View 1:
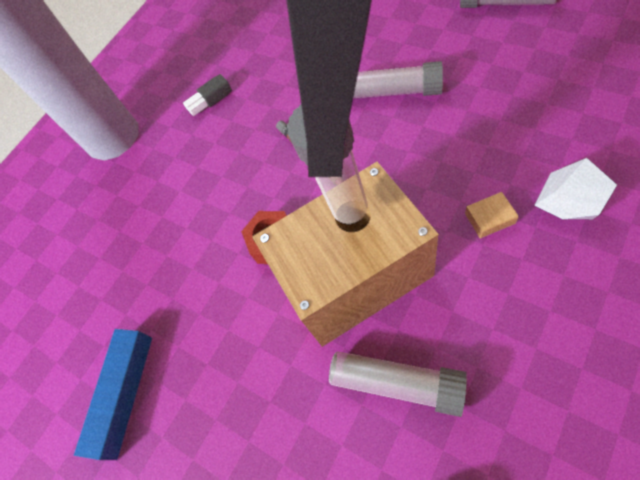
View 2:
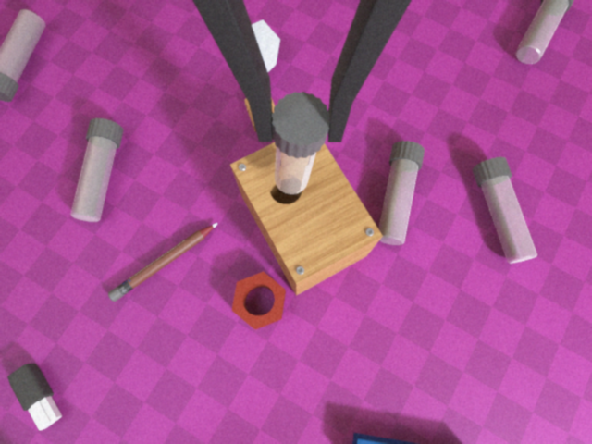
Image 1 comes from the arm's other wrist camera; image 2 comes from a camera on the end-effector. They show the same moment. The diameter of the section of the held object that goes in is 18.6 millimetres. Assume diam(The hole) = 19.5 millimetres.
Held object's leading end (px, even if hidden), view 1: (349, 207)
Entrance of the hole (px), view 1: (352, 216)
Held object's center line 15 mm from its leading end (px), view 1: (344, 193)
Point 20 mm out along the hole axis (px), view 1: (347, 197)
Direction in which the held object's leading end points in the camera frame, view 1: [0.22, 0.37, 0.90]
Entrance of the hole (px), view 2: (286, 188)
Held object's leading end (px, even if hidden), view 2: (291, 178)
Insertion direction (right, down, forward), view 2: [0.00, 0.28, 0.96]
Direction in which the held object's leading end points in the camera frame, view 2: [-0.07, 0.23, 0.97]
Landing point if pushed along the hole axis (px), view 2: (291, 188)
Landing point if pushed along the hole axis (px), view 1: (353, 221)

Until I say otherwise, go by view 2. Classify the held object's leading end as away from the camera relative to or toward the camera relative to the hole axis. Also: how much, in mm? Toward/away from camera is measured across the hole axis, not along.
0.0 mm

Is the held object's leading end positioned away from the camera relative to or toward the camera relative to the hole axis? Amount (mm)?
0.0 mm

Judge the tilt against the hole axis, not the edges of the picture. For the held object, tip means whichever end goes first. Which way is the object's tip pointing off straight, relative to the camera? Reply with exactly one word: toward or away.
away

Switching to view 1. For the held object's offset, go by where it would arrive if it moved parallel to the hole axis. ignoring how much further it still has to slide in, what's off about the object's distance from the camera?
it's too close

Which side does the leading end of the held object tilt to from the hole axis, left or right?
Right
